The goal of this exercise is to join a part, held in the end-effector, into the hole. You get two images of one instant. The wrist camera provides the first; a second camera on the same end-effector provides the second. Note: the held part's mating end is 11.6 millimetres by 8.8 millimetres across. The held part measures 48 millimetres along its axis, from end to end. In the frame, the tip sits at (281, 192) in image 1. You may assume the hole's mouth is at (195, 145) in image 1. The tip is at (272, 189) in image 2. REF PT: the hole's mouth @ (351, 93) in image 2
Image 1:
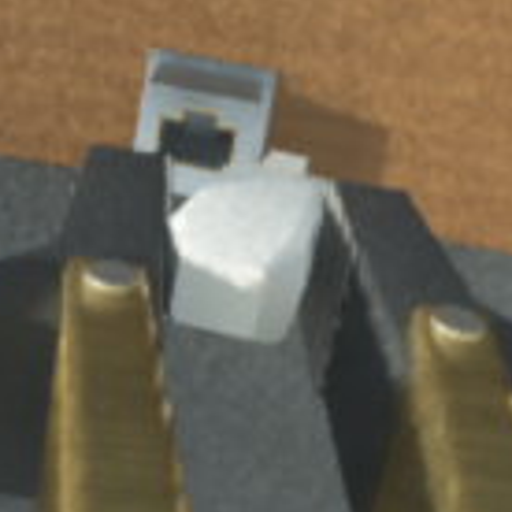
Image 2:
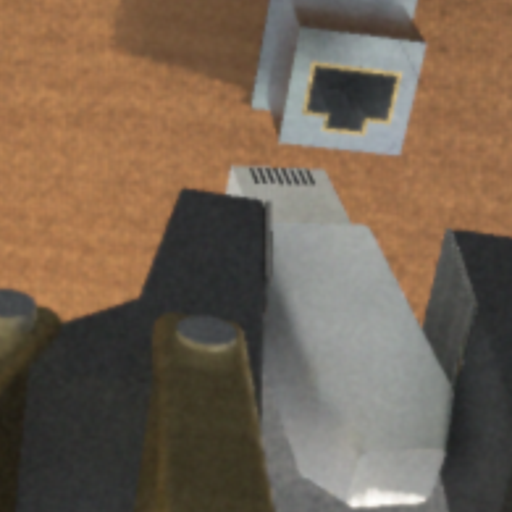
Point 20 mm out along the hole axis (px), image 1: (182, 183)
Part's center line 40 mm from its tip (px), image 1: (231, 273)
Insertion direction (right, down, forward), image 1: [0.06, -0.32, 0.95]
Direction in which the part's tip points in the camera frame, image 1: [0.18, -0.21, 0.96]
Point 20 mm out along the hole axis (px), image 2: (379, 156)
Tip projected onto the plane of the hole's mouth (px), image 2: (251, 104)
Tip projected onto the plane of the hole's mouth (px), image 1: (284, 141)
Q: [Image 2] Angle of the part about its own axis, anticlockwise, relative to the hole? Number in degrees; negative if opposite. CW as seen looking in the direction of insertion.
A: 0
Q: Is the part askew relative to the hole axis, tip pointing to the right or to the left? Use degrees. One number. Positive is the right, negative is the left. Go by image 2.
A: -5
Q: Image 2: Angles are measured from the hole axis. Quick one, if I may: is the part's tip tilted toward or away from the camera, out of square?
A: Toward
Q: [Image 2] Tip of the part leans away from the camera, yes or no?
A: No
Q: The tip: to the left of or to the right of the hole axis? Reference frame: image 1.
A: Right
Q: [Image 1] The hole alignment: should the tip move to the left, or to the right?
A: Left
